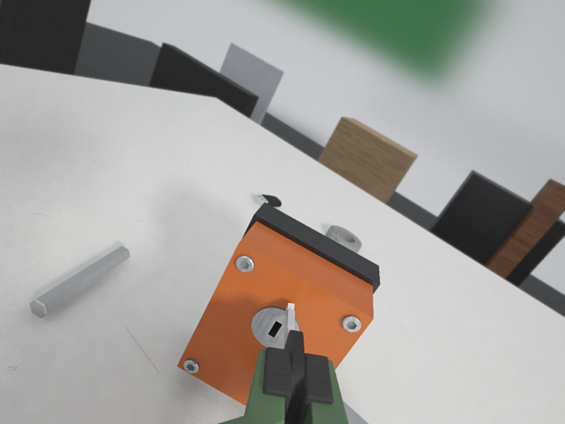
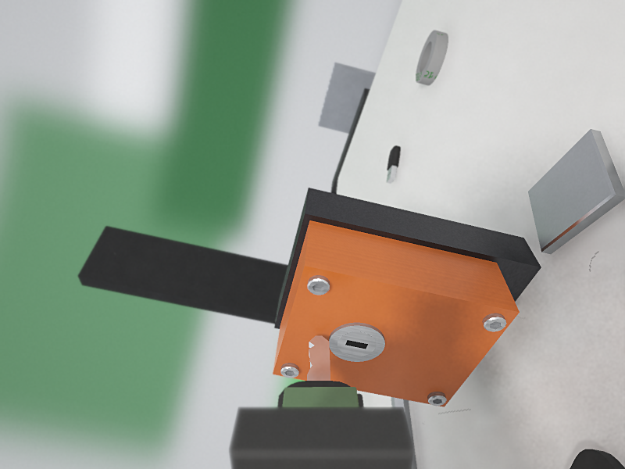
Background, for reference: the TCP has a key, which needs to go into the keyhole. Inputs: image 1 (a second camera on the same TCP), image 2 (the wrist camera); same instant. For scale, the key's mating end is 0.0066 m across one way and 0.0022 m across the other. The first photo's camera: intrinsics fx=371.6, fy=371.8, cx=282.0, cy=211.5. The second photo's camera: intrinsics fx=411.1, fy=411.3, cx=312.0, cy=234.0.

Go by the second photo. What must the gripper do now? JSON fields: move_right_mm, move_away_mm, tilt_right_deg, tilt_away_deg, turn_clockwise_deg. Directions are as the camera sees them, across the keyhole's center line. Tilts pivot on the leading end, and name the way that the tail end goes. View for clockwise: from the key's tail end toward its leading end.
{"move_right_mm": 12.4, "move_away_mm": 3.0, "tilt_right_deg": -3, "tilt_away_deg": 12, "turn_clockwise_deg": 14}
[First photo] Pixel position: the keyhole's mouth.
(275, 329)
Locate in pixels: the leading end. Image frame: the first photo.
(289, 304)
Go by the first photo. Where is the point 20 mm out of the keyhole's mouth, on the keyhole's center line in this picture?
(260, 367)
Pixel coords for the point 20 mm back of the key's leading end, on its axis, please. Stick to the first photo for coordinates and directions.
(289, 346)
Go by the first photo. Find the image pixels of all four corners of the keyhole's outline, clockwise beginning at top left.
(276, 320), (282, 324), (274, 337), (267, 334)
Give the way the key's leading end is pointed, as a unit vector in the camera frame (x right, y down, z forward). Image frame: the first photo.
[0.01, -0.41, 0.91]
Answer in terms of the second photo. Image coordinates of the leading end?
(318, 338)
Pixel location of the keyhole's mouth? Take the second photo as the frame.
(356, 344)
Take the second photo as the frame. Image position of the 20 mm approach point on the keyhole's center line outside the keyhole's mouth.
(358, 400)
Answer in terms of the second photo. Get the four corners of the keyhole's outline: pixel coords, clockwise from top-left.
(347, 339), (368, 344), (365, 348), (345, 344)
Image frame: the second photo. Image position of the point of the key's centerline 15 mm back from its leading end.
(318, 371)
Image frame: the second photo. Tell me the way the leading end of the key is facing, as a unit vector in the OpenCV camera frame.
[0.01, -0.41, 0.91]
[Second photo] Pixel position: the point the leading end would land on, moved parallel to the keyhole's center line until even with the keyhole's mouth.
(318, 337)
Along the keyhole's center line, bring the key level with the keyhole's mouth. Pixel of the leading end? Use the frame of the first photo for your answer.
(289, 304)
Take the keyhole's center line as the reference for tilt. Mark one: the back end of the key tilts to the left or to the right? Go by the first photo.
right
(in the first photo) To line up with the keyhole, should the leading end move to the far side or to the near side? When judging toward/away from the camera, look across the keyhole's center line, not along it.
far side
